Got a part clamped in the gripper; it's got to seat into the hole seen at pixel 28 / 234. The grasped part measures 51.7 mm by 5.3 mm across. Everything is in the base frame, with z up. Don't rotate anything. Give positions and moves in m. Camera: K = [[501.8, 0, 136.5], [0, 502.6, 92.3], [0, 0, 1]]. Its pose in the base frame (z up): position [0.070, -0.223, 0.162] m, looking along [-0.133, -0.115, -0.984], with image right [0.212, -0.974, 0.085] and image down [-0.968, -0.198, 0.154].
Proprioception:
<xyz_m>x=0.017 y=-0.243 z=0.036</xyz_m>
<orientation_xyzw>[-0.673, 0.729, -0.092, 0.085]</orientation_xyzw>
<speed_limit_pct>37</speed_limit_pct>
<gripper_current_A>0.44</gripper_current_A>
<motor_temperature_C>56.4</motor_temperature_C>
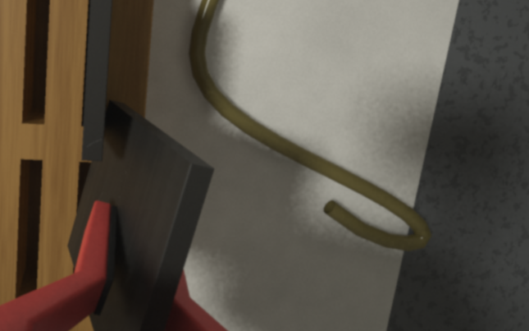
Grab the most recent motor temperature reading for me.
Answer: 56.4 C
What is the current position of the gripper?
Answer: x=0.017 y=-0.243 z=0.036
